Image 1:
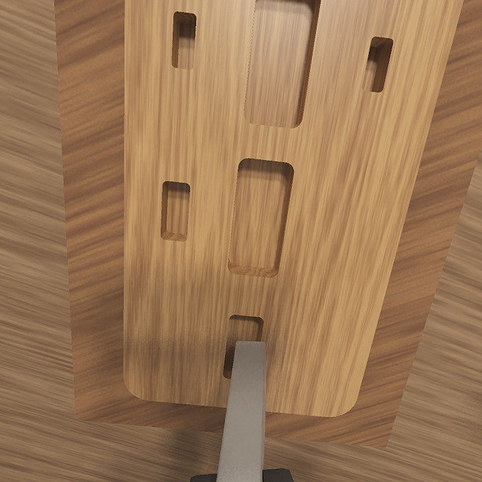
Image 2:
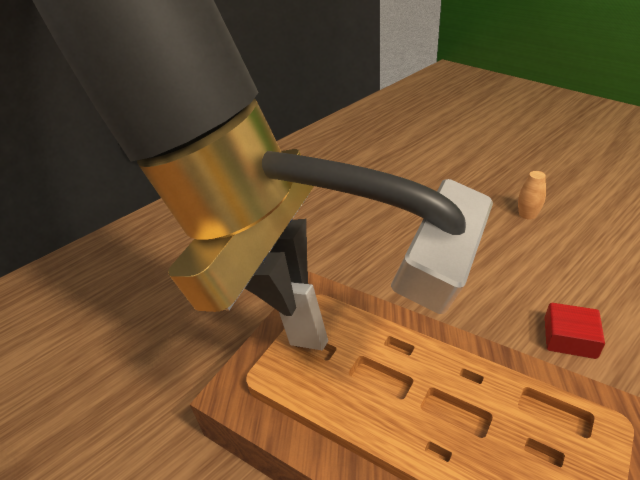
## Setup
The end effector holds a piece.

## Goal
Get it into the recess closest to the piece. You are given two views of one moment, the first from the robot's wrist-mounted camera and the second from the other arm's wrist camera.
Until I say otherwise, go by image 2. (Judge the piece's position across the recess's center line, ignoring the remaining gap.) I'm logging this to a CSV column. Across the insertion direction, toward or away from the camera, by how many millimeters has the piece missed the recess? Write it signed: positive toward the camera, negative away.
1
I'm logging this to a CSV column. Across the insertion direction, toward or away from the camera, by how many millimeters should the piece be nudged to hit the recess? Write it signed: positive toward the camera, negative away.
-1
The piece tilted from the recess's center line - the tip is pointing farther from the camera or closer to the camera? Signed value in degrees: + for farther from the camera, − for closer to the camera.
-11
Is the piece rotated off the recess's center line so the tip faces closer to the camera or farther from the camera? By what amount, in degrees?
Closer, 11°
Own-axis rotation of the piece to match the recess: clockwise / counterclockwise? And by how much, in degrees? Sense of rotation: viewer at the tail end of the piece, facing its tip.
Clockwise, 8°
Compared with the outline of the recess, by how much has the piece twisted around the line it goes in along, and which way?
Anticlockwise, 8°.
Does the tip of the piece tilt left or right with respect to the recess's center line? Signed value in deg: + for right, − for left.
7
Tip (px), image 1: [251, 365]
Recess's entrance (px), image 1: [242, 348]
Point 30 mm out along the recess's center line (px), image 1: [242, 411]
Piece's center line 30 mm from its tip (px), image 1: [245, 450]
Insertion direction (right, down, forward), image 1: [0.00, -0.29, 0.96]
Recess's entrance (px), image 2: [315, 346]
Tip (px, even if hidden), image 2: [309, 343]
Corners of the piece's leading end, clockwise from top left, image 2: [296, 336], [327, 341], [322, 350], [291, 345]
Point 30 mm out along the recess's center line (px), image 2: [311, 318]
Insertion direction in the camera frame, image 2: [0.08, 0.77, 0.64]
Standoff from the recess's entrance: 6 mm
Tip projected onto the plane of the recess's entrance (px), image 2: [310, 349]
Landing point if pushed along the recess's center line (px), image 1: [251, 354]
